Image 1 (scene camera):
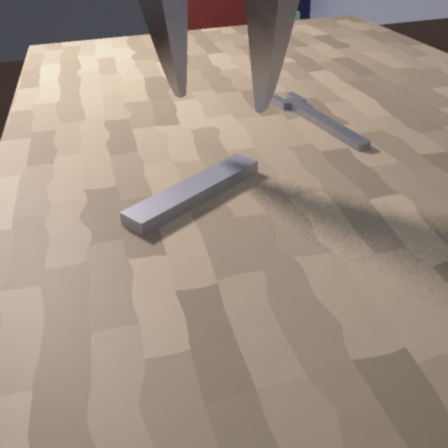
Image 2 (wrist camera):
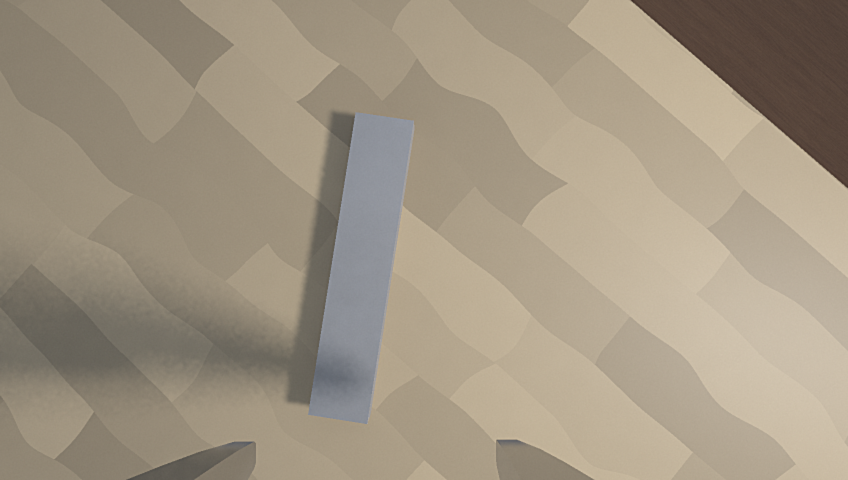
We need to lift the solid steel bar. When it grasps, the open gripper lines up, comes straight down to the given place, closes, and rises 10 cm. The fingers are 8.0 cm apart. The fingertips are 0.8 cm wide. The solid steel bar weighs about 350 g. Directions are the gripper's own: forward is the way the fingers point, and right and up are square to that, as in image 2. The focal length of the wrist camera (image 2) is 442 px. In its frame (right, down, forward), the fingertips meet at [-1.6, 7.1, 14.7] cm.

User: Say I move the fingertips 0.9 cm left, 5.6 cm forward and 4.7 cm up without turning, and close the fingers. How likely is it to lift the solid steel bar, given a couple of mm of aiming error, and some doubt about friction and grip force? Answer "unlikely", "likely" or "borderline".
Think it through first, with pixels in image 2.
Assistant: Open fingertips: [282, 295] and [455, 293]
Their height above the table: 0.6 cm
Way in: clear.
The fingers overlap it by 0.6 cm from their tips.
Width at the pads: 2.8 cm
Once gripped, the pads press on it about 5° from head-on.
Weight: about 350 g
Center of mass: [363, 266], 1.3 cm horizontally from the middle of where it's gripped
The pads can hold that.
Answer: likely
